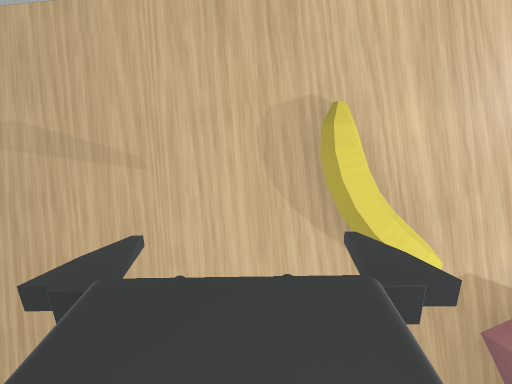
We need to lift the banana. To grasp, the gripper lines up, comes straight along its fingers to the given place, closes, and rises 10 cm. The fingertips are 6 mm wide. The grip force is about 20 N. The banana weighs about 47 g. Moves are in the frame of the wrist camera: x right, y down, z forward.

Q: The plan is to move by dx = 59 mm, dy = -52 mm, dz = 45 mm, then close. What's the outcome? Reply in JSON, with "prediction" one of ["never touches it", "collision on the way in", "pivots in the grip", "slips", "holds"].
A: {"prediction": "holds"}

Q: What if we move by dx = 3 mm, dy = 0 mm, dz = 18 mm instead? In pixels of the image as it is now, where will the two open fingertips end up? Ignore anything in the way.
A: [162, 235] and [340, 231]

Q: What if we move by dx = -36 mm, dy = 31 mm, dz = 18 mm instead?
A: [90, 291] and [266, 288]

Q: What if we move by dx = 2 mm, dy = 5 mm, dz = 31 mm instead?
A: [166, 240] and [331, 237]
